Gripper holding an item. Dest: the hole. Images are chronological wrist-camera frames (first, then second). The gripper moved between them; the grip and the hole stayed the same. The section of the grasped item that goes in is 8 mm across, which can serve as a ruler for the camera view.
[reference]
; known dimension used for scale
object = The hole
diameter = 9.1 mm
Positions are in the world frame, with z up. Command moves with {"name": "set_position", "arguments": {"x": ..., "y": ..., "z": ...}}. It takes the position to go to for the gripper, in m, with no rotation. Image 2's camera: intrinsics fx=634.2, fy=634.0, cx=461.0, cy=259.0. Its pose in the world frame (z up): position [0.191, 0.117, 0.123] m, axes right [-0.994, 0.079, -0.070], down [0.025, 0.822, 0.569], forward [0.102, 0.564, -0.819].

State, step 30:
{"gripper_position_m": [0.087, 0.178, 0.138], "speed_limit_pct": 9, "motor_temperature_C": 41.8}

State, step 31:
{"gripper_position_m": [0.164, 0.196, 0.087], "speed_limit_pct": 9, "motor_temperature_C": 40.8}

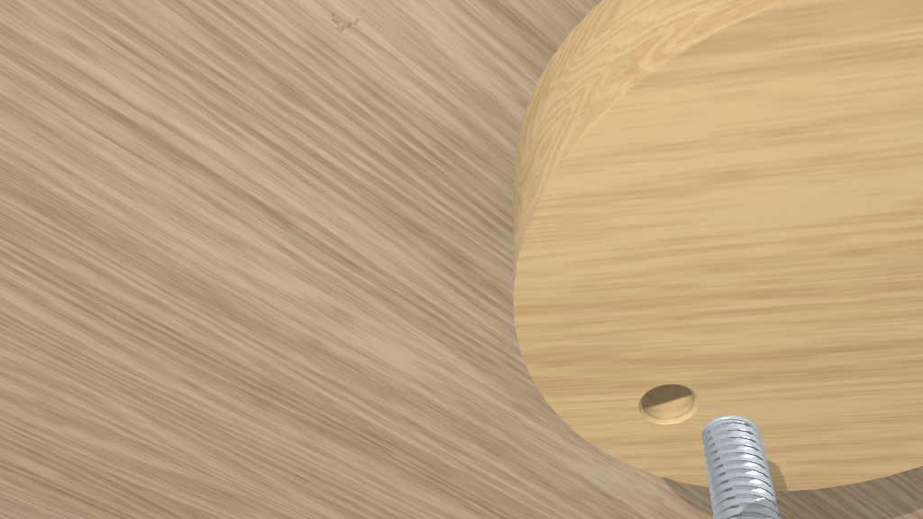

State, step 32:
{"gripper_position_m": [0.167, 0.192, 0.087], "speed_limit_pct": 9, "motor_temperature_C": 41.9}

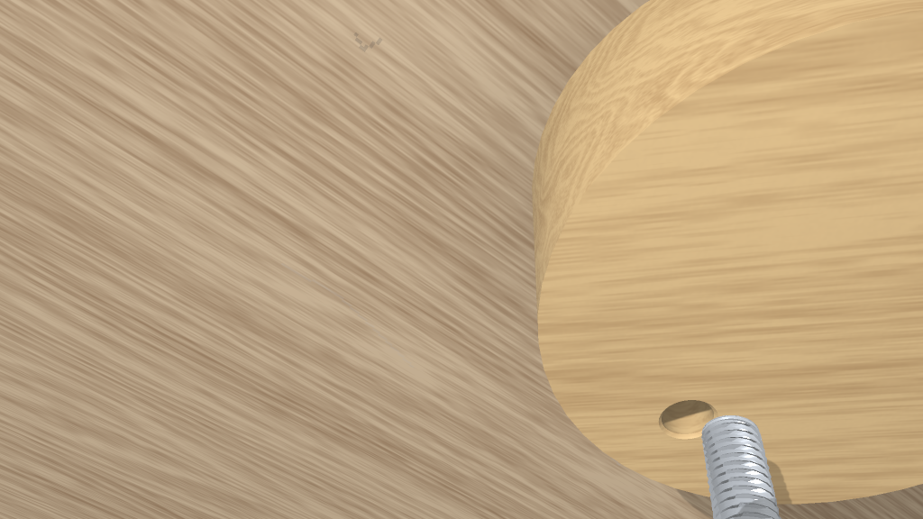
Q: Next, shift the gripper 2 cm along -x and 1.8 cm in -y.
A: {"name": "set_position", "arguments": {"x": 0.147, "y": 0.174, "z": 0.087}}
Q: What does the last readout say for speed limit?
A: 9%
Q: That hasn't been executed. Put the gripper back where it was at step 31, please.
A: {"name": "set_position", "arguments": {"x": 0.164, "y": 0.196, "z": 0.087}}
